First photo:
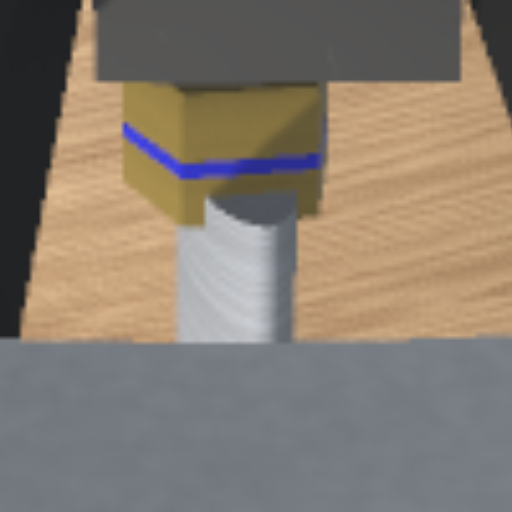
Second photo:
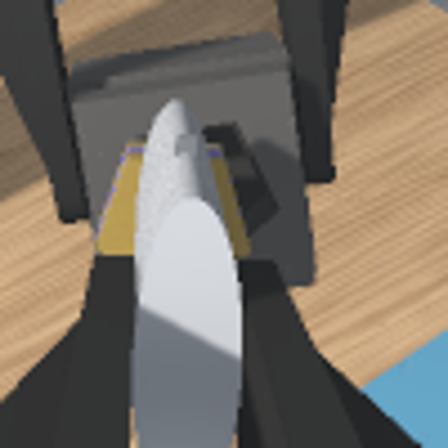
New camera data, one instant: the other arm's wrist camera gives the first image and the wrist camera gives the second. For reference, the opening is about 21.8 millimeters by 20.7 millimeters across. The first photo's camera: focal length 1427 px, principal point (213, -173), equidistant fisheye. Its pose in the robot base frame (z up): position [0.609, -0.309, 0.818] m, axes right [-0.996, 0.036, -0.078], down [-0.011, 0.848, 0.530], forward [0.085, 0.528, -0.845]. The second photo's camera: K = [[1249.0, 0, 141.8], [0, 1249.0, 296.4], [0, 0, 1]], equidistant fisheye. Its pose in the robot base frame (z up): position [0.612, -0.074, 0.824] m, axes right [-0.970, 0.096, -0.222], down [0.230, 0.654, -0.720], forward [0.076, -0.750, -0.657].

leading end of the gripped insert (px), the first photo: (233, 62)
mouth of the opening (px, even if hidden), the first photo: (271, 29)
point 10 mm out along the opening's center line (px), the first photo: (270, 125)
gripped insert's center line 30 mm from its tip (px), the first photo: (232, 333)
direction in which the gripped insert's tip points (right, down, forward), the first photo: [0.00, -0.99, -0.15]
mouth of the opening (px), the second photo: (197, 196)
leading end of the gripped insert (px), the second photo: (172, 202)
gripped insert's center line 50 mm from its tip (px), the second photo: (182, 314)
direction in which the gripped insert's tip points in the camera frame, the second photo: [0.00, -0.31, 0.95]
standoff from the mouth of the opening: 3.2 mm
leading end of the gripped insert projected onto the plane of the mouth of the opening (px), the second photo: (171, 197)
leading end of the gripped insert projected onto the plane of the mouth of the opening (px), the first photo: (233, 30)

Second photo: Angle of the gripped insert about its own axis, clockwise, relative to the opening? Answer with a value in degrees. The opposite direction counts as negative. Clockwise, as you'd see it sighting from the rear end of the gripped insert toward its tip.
11

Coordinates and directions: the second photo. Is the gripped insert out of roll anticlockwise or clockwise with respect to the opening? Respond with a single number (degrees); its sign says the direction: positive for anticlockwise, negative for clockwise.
-11

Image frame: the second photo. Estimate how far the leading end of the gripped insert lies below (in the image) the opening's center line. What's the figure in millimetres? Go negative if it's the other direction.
0.1
